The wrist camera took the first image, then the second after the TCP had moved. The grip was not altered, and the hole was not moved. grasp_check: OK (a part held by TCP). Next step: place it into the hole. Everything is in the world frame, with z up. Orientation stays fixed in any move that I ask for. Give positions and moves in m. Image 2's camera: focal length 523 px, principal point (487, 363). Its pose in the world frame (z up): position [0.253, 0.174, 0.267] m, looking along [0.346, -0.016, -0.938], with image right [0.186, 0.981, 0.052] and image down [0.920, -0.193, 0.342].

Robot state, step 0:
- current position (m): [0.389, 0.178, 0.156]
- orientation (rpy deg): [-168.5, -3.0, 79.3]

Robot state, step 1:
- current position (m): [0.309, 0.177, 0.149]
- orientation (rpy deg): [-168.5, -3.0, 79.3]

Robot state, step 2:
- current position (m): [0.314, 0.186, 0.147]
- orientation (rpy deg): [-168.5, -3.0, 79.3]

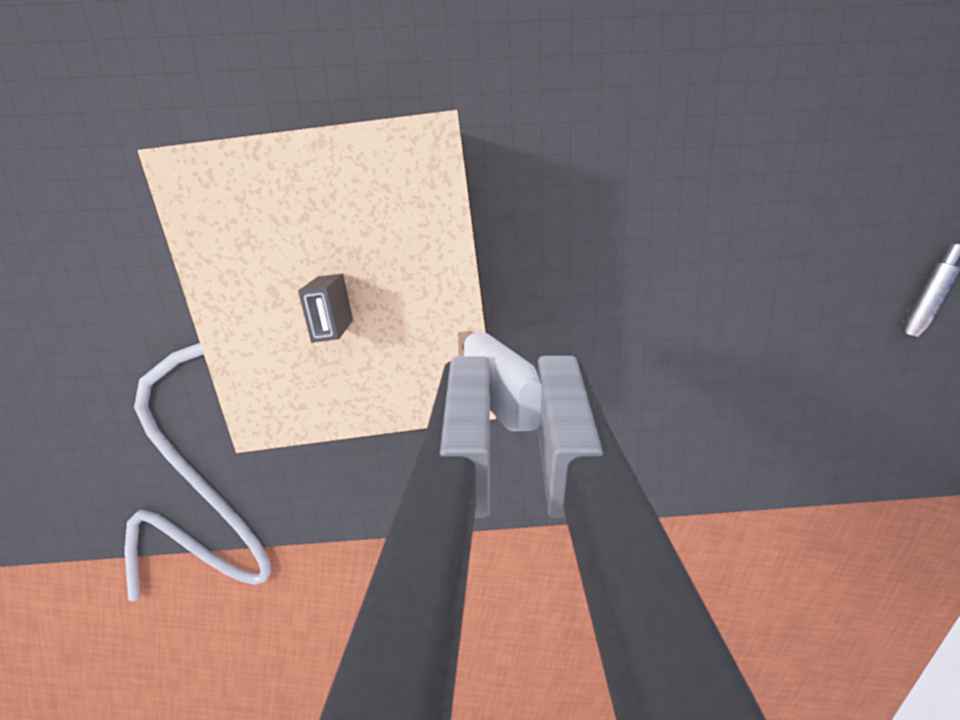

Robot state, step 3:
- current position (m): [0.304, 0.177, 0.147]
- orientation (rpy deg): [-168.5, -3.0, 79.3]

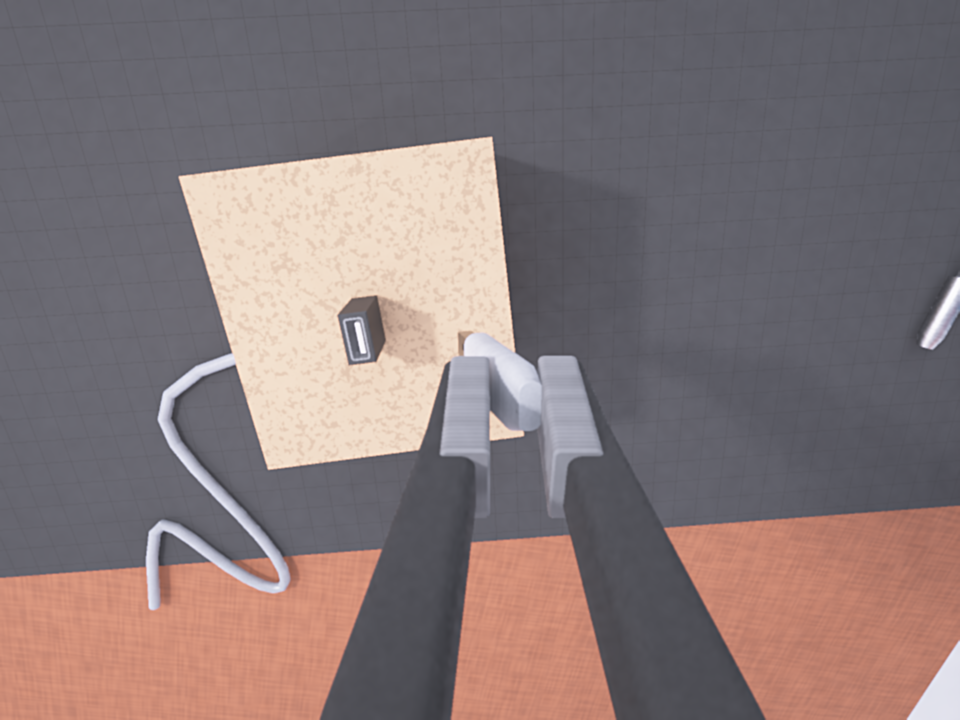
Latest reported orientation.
[-168.5, -3.0, 79.3]
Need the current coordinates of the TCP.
[0.304, 0.177, 0.147]
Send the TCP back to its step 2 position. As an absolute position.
[0.314, 0.186, 0.147]
